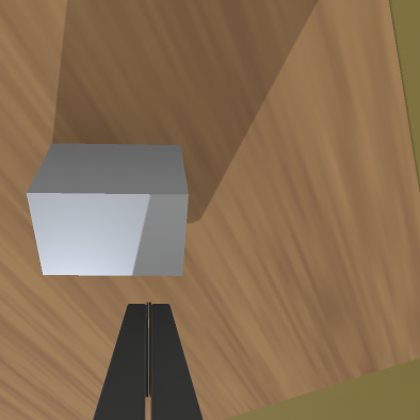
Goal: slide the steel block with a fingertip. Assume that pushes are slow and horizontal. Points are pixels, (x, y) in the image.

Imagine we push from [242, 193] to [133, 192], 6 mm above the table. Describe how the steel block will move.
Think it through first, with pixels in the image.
In the image, it goes mostly left.
The center of mass is at [115, 207]. Projected to the push's height, it's at [117, 192].
The push's line passes through the center of mass.
Pushing left, through the center of mass, slides it with almost no turn.
Answer: It slides along with almost no turn.
